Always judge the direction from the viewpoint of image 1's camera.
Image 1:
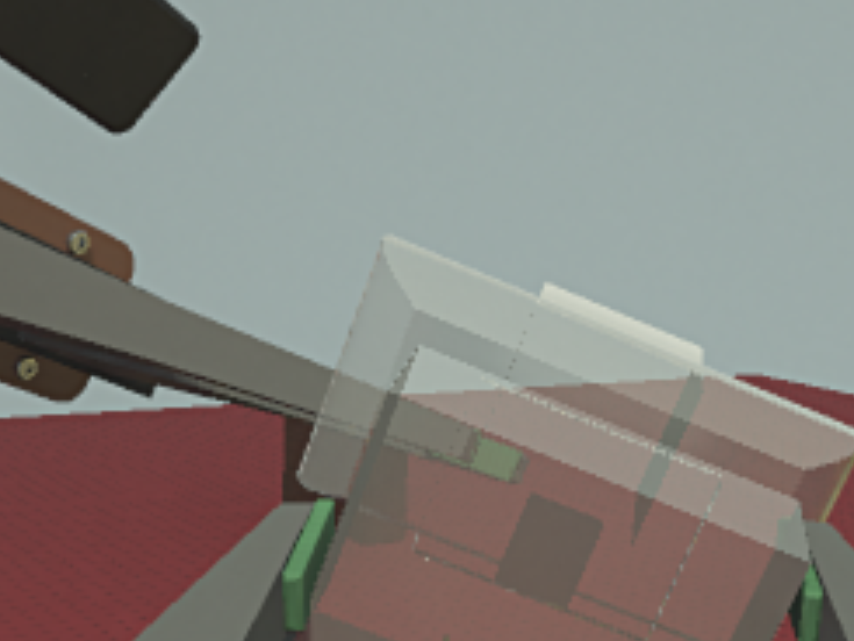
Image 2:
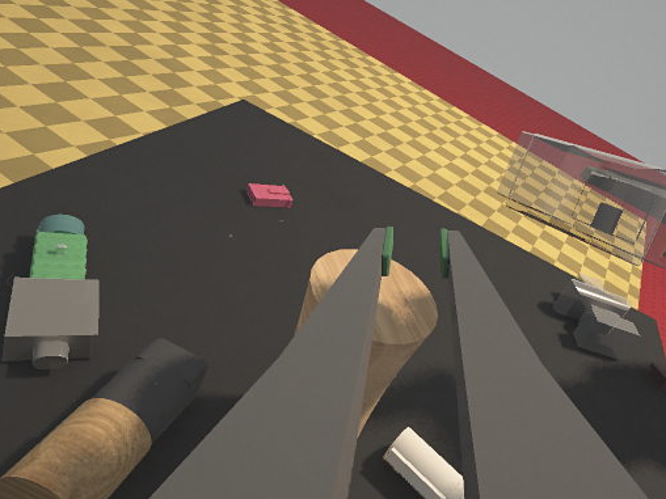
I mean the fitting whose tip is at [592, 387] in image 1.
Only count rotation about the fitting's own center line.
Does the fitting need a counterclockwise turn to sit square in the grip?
yes
